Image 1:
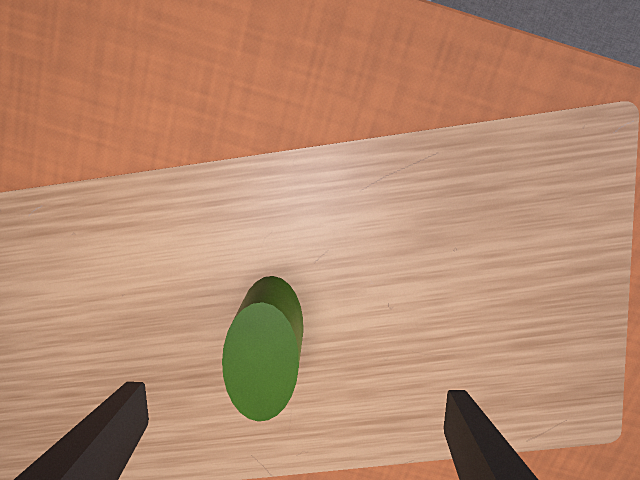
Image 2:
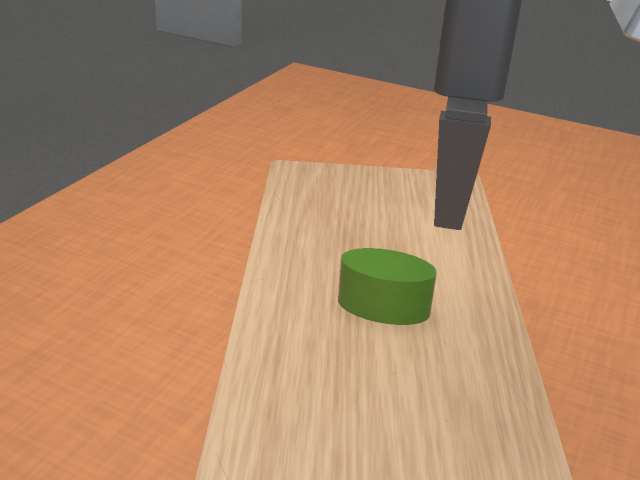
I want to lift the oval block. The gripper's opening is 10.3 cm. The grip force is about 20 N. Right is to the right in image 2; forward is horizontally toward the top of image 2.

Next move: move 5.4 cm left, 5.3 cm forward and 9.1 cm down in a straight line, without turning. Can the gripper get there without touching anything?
Yes.
